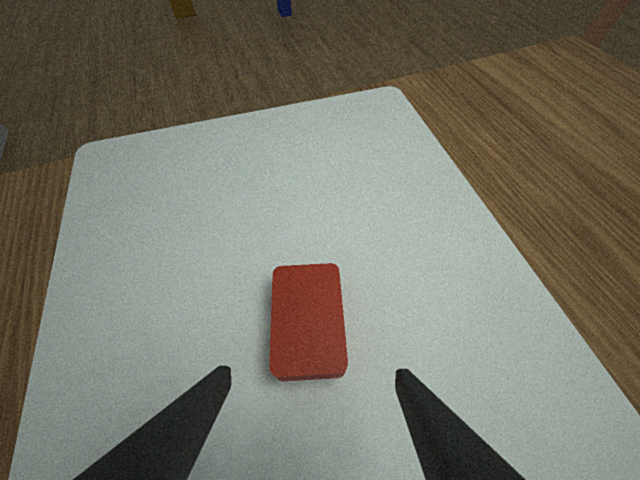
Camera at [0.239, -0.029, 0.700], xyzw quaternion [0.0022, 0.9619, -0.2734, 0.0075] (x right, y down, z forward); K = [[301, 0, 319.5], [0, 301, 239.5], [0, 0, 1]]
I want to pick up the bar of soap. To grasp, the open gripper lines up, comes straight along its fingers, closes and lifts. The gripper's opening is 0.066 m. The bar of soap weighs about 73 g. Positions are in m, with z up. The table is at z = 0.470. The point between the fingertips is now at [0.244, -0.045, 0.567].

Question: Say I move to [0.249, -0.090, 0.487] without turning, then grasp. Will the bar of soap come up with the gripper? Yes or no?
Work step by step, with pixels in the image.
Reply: Open fingertips: [264, 323] and [357, 324]
Their height above the table: 0.017 m
Way in: clear.
The fingers overlap it by 0.013 m from their tips.
Width at the pads: 0.051 m
Once gripped, the pads press on it about 5° from head-on.
Weight: about 73 g
Center of mass: [308, 319]
The pads can hold that.
Answer: Yes

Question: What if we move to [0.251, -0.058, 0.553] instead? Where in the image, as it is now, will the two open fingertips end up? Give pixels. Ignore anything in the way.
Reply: [229, 350] and [370, 352]

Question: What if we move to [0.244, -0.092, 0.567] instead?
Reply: [246, 272] and [382, 273]

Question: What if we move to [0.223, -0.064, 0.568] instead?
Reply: [286, 328] and [438, 330]

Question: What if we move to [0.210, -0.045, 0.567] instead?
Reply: [316, 376] and [482, 379]

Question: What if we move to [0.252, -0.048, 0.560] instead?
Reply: [219, 370] and [373, 373]

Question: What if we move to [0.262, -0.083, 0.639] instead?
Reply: [115, 186] and [362, 187]
